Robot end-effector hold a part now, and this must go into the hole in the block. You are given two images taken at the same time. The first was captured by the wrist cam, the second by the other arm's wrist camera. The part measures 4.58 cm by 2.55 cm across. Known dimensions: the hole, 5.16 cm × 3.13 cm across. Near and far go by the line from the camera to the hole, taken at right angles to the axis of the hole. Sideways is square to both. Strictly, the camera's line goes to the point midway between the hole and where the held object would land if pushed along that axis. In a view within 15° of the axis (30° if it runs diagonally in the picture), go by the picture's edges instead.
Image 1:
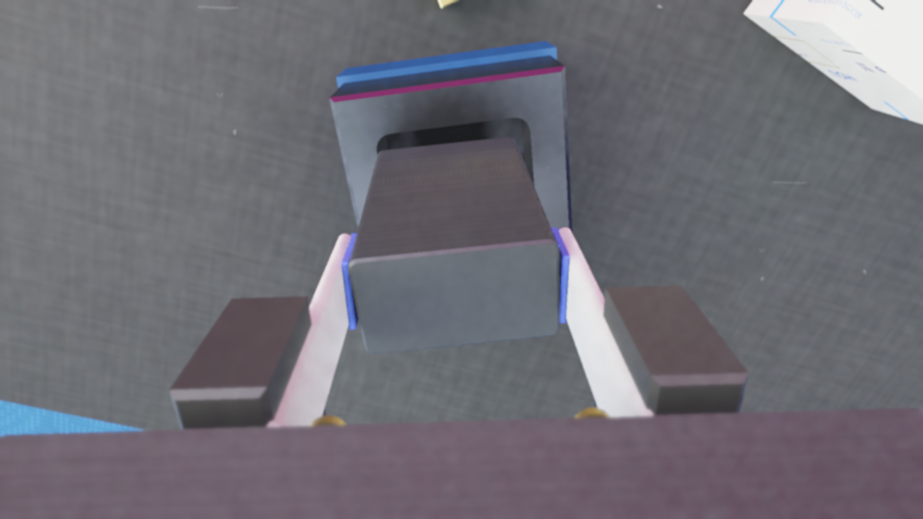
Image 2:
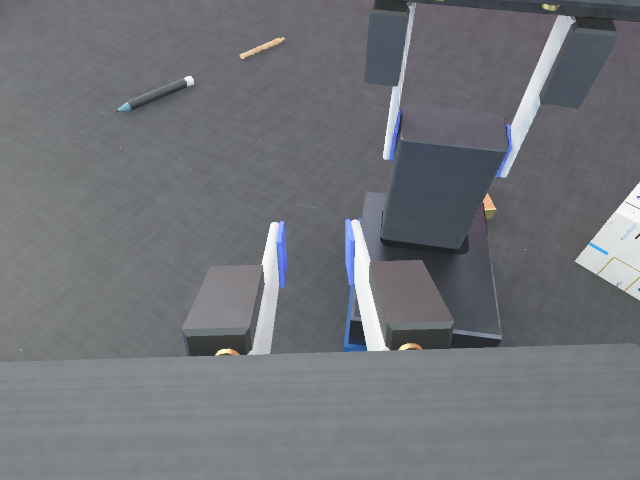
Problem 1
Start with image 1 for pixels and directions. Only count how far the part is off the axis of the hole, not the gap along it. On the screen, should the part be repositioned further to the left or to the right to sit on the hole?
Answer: It should be repositioned further to the right.

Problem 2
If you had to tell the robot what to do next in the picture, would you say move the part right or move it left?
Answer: I'd say move it right.

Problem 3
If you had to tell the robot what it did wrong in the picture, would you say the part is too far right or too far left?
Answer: I'd say it's too far left.

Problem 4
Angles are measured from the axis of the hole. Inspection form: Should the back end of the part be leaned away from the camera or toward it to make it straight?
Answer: The back end should be leaned 3° toward the camera.

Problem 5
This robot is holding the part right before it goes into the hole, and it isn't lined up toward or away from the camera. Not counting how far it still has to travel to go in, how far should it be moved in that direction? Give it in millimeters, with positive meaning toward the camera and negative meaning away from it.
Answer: +1.7 mm

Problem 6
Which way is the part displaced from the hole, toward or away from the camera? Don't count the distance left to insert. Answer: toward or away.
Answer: away

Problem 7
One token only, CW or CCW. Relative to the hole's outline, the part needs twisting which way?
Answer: CCW

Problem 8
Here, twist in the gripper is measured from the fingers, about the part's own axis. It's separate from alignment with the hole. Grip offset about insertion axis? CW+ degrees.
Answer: -4°

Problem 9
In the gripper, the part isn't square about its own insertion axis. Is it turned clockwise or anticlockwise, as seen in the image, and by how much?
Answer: anticlockwise, 4°

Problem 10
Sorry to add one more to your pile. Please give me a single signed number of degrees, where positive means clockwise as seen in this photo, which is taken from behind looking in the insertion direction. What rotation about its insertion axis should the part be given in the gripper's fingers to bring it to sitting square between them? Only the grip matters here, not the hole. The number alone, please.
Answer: 4
